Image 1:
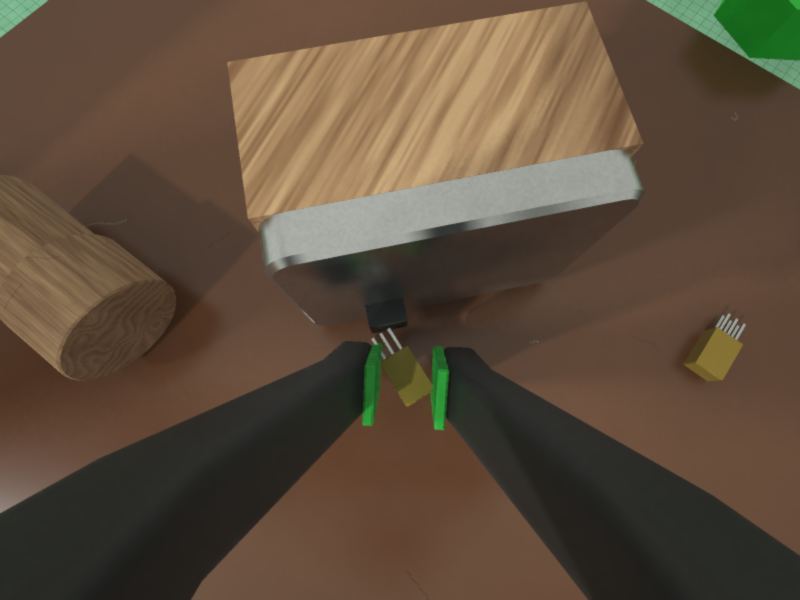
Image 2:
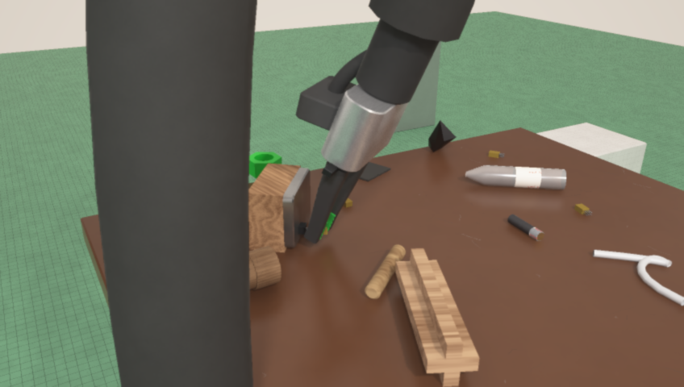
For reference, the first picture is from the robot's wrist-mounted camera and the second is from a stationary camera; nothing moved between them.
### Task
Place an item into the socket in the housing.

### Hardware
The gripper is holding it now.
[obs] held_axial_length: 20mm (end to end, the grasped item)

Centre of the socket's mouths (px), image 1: (389, 327)
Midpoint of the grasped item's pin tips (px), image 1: (380, 334)
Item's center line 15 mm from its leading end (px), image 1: (409, 381)
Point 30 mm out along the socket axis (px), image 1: (412, 439)
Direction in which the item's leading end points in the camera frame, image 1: [-0.53, -0.83, 0.18]
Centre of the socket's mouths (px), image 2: (305, 228)
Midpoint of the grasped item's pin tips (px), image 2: (306, 230)
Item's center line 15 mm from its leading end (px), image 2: (321, 229)
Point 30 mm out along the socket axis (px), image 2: (335, 231)
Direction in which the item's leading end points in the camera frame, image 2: [-0.98, 0.04, -0.18]
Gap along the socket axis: 0.1 cm
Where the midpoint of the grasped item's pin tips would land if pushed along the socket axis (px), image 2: (305, 230)
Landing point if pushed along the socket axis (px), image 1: (379, 330)

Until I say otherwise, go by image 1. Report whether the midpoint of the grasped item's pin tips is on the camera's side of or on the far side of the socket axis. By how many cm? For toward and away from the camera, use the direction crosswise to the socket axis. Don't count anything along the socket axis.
0.1 cm to the far side

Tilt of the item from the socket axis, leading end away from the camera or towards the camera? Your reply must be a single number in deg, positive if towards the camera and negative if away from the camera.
2

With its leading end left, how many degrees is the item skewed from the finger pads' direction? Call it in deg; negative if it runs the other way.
35

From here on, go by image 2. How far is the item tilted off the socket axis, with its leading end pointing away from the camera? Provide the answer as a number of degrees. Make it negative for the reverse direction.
-19

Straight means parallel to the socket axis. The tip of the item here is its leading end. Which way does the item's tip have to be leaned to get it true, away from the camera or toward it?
Away
